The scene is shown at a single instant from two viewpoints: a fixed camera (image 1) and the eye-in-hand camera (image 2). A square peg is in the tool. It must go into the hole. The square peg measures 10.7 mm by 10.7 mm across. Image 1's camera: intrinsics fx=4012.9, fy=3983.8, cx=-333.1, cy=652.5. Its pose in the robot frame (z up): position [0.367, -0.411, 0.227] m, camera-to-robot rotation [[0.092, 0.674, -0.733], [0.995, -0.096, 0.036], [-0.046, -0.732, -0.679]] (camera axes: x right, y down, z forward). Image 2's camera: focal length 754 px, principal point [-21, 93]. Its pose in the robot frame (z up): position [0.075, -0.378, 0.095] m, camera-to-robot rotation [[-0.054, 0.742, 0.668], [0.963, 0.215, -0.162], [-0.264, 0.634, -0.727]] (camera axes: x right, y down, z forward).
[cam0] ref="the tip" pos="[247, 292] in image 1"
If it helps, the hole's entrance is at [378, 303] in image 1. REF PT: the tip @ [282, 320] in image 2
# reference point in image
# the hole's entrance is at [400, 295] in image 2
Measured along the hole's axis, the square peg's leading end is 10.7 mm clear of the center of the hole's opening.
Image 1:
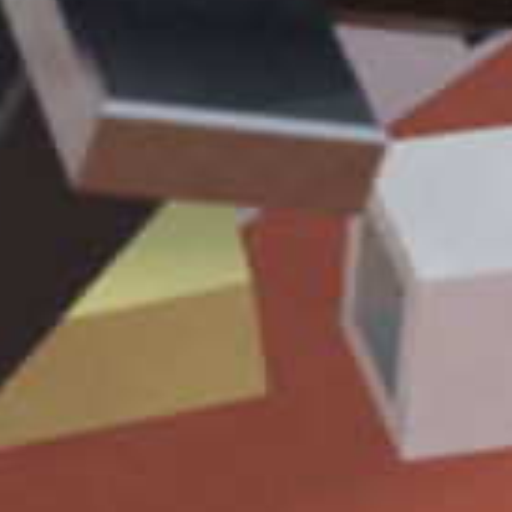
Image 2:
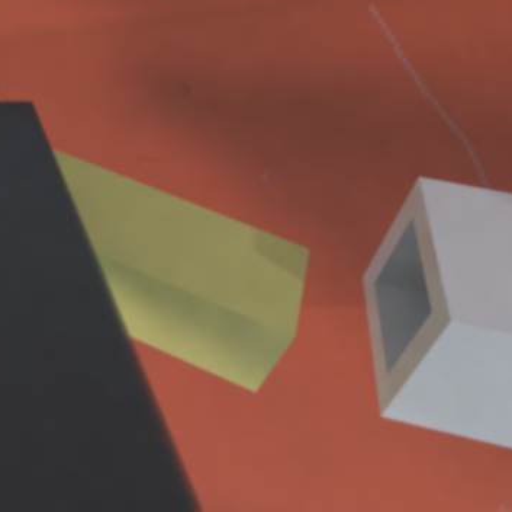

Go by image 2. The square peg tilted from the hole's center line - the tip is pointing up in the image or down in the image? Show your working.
Tip at [282, 320]
10 mm back along its center line: [184, 279]
If it were straight, that would be at [179, 297]
The difference has a component of 18.7 px up in the image
At about 10.01 px/mm, that's 18.7 / 10.01 = 1.9 mm
Its rear end leans asin(1.9 / 10) = 11° that way, so its tip points down in the image
Answer: down
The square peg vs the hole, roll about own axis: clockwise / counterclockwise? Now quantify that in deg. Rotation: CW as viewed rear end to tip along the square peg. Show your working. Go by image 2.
Across its tip, its midline runs from [274, 365] to [289, 279]
Matched to the hole, that would run from [274, 365] to [289, 279]
So it's rolled about 0°
Answer: 0°
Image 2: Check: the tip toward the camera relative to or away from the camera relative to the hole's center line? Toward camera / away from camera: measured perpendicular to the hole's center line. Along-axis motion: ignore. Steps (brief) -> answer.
Image 2: tip at [282, 320], hole at [400, 295]
Image 1: tip at [247, 292], hole at [378, 303]
Let g be the gap along the axis, d the offset away from image 2's camera, and s the offset downward in image 2
s ≈ 4.8 mm
In image 2 it looks 9.7 mm out along the axis: 0.94 g + 0.33 d - 0.01 s = 9.7
In image 1 it looks -2.0 mm across the axis (down is positive): 0.97 d - 0.23 s = -2.0
Solving: g = 10.7 mm, d = -0.9 mm
Answer: toward
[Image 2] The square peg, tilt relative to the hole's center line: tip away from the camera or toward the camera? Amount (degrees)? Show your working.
Tip at [282, 320]
10 mm back along its center line: [184, 279]
If it were straight, that would be at [179, 297]
The difference has a component of 0.3 px away from the camera
At about 1.04 px/mm, that's 0.3 / 1.04 = 0.3 mm
Its rear end leans asin(0.3 / 10) = 2° that way, so its tip points toward the camera
Answer: toward, 2°
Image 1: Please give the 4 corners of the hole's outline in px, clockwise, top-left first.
[363, 199], [405, 288], [394, 407], [353, 317]
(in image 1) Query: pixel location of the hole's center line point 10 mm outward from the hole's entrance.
[246, 320]
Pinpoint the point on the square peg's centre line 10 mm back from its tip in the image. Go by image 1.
[111, 320]
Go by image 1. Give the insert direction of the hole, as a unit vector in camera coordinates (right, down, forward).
[0.99, -0.13, 0.08]
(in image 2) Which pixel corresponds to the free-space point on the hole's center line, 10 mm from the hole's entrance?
[293, 273]
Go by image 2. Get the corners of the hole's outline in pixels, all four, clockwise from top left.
[412, 216], [431, 311], [387, 375], [374, 282]
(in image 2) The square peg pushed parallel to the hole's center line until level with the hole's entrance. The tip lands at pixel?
[398, 346]
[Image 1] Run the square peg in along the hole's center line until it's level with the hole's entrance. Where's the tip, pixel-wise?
[391, 273]
